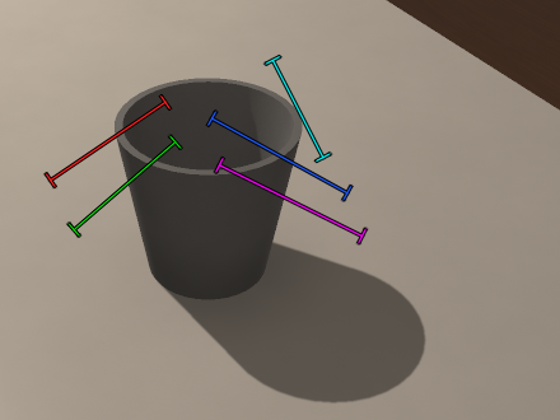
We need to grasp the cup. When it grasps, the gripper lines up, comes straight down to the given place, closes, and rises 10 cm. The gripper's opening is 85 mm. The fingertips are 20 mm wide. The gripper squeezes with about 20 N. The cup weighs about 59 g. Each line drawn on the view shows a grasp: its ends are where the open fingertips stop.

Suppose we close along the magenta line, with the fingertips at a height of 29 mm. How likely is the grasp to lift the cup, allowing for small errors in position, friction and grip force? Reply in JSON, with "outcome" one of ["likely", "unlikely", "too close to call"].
{"outcome": "unlikely"}
